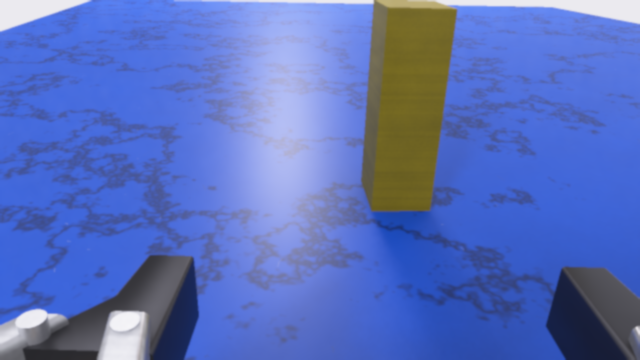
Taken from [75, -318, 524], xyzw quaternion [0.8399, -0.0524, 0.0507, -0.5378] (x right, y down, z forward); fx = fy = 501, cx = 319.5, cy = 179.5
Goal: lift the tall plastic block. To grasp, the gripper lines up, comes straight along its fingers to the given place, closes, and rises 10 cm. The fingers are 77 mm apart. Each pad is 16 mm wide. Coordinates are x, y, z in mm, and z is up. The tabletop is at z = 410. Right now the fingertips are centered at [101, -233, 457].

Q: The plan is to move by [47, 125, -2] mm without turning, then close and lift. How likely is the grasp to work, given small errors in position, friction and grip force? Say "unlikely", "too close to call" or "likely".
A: too close to call

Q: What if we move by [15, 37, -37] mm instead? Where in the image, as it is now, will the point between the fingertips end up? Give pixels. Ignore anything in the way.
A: [383, 312]

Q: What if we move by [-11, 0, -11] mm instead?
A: [324, 336]

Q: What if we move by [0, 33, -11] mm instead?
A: [343, 252]

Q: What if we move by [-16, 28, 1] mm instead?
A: [288, 226]
